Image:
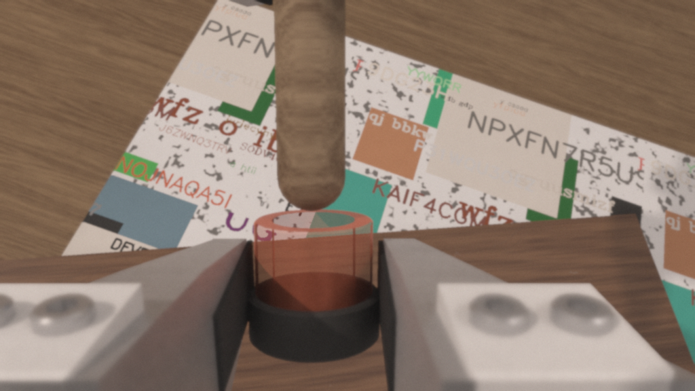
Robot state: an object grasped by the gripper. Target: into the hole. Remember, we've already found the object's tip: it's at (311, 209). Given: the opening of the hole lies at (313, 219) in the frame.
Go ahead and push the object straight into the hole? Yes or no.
Yes. It's lined up and straight, so push it straight in.
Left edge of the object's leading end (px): (305, 209)
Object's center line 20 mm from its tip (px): (310, 107)
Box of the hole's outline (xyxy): [271, 212, 354, 228]
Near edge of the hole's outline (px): (313, 228)
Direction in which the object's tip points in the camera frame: [0.00, 0.99, 0.15]
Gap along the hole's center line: 1.9 mm
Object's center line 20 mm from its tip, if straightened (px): (310, 107)
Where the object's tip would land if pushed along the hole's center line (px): (311, 219)
